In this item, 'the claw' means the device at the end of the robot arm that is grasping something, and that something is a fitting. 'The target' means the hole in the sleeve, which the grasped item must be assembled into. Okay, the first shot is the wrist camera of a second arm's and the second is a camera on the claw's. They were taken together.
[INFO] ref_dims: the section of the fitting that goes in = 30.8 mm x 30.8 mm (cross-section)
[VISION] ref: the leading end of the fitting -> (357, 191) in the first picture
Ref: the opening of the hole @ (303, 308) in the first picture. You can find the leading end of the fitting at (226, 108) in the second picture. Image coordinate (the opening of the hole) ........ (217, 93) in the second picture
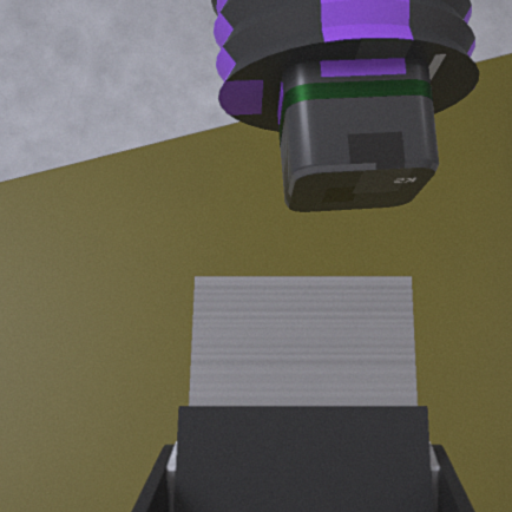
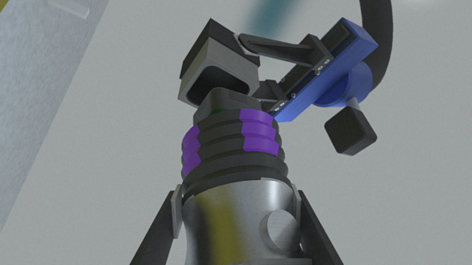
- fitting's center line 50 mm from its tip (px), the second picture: (234, 192)
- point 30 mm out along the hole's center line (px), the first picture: (303, 177)
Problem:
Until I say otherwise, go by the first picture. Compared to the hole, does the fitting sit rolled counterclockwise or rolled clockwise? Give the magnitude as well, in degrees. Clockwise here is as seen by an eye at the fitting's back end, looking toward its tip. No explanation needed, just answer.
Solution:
counterclockwise, 5 degrees
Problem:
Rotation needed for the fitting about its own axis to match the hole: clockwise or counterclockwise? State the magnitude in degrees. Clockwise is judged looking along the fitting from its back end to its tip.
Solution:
clockwise, 5 degrees
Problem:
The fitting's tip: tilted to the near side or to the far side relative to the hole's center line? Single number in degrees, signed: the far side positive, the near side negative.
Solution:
10
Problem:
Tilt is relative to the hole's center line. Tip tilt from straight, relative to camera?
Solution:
10° away from the camera.
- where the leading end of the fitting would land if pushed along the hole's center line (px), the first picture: (360, 308)
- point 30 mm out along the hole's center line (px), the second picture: (215, 125)
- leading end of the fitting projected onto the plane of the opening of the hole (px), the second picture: (226, 80)
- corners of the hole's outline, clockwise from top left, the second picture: (208, 63), (252, 87), (225, 118), (183, 98)
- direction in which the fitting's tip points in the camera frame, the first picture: [0.08, 0.99, -0.11]
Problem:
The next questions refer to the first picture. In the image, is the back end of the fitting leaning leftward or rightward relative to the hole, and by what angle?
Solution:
Leftward, 4°
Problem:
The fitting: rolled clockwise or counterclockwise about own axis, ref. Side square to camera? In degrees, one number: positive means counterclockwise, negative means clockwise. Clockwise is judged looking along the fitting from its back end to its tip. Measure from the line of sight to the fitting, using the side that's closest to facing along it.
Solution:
11
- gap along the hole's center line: 26.8 mm
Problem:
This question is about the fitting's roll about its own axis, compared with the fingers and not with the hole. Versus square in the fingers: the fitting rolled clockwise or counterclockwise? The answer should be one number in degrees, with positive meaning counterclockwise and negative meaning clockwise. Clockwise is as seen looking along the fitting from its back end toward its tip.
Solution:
-30
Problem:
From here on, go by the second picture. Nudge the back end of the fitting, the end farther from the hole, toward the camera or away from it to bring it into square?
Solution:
Toward the camera
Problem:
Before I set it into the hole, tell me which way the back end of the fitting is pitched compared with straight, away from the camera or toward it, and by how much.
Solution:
Away from the camera by 9°
